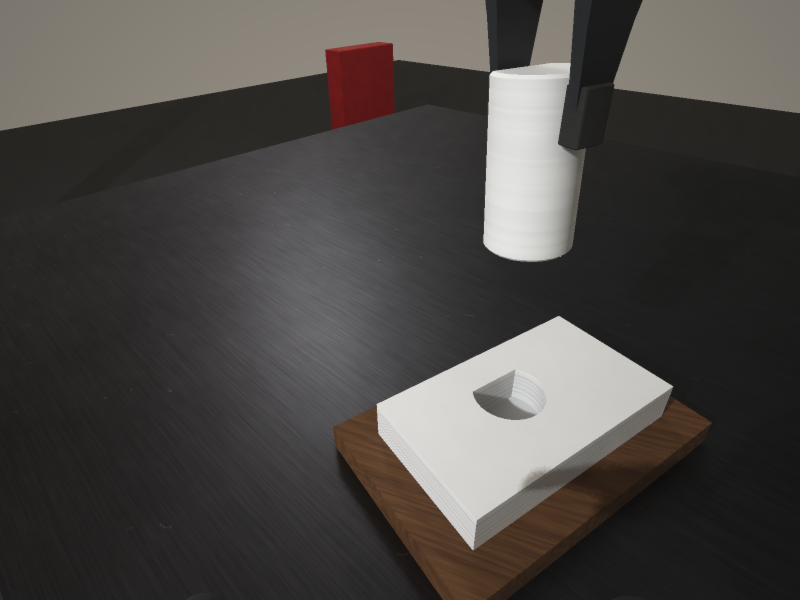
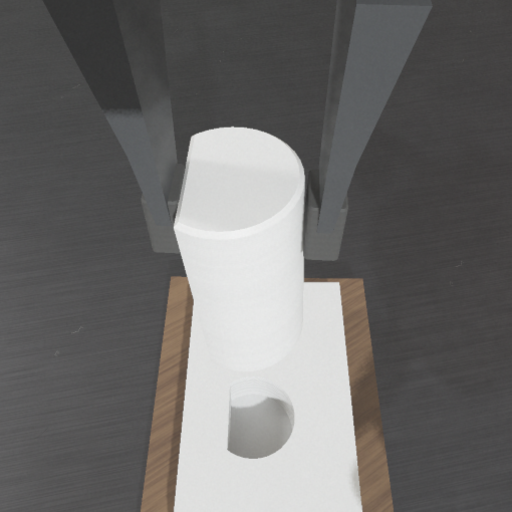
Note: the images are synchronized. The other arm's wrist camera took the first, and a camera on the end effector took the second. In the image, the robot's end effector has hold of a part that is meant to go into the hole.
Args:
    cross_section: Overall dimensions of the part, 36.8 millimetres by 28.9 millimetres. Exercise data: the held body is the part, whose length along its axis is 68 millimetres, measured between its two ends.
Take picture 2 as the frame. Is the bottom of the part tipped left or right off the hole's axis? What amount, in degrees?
Right, 4 degrees
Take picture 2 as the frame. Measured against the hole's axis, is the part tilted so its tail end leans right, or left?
Left
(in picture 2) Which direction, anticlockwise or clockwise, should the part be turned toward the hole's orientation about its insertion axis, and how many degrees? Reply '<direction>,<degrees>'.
anticlockwise,3
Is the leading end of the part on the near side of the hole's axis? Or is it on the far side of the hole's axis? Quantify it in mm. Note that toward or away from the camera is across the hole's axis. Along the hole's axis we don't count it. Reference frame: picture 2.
Near side, 0.6 mm
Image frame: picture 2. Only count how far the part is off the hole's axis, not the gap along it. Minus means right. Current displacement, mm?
1.7 mm
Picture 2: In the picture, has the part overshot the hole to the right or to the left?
It has overshot to the left.
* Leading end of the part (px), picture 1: (526, 243)
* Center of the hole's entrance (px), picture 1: (509, 392)
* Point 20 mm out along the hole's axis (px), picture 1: (513, 363)
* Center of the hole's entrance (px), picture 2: (253, 415)
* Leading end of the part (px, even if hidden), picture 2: (247, 321)
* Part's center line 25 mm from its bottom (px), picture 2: (241, 279)
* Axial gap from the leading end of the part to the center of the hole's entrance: 86.2 mm
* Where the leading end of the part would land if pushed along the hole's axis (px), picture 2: (249, 417)
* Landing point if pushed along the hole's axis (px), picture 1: (506, 390)
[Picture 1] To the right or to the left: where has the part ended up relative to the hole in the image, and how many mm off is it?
To the left, 1.7 mm
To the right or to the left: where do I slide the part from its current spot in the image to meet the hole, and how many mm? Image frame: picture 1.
To the right, 1.7 mm
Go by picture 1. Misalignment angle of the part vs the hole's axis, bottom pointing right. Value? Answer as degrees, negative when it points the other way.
3
